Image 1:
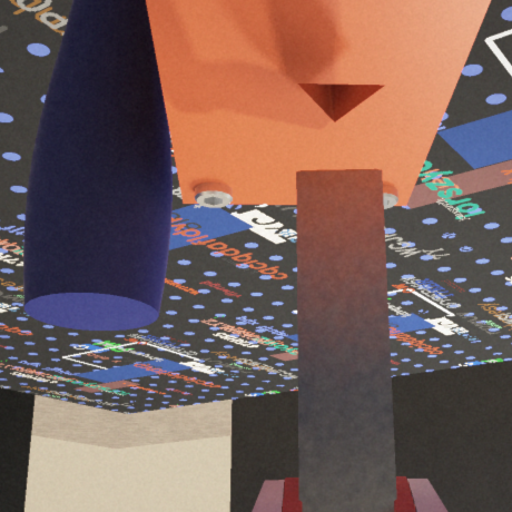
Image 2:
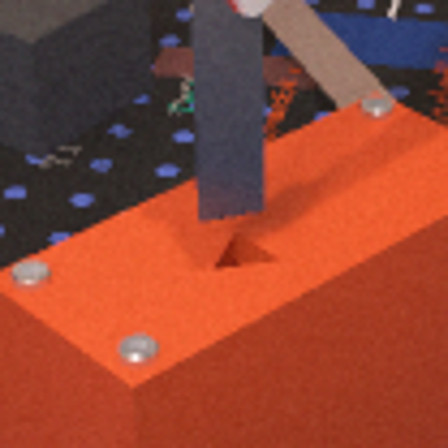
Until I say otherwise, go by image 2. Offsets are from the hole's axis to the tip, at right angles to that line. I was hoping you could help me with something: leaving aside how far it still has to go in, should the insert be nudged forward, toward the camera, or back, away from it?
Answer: back
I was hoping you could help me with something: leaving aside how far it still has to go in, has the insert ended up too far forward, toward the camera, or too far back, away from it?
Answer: forward
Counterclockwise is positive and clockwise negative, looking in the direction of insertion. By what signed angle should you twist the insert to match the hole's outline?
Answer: -4°
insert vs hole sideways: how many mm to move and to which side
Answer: 2.6 mm, right
